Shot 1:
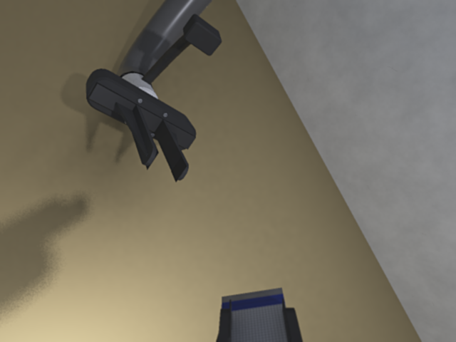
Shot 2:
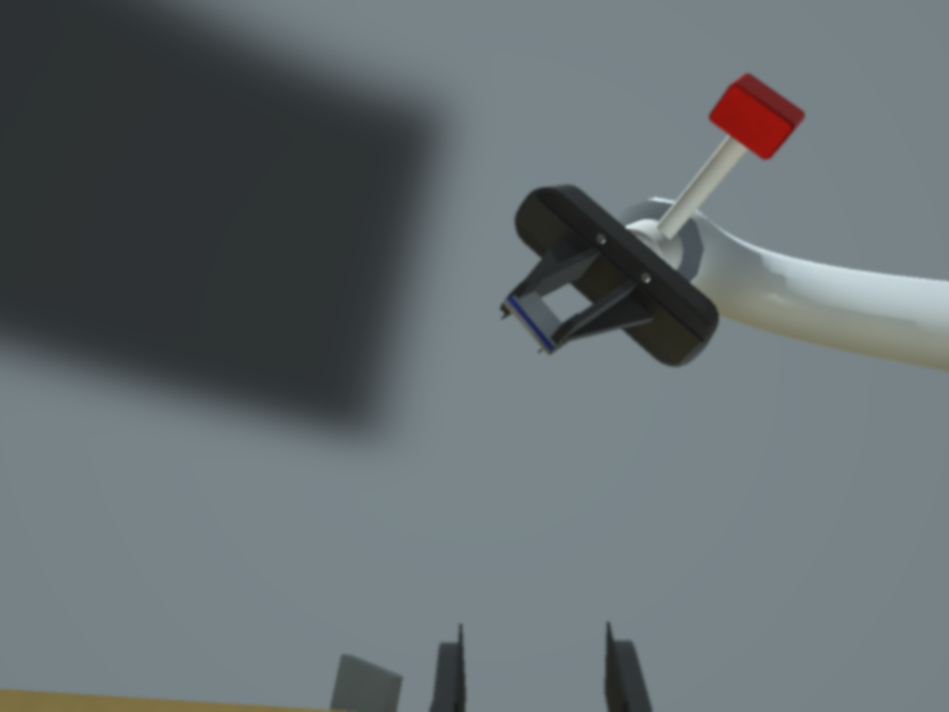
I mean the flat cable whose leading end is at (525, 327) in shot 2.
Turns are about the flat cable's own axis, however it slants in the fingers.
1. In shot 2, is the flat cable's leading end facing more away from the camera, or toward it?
Toward

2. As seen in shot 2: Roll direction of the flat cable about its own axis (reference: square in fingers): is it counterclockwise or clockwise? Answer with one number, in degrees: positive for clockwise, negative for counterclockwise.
8.7

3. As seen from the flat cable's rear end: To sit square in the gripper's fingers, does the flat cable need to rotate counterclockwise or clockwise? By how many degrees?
Clockwise, 8.7°
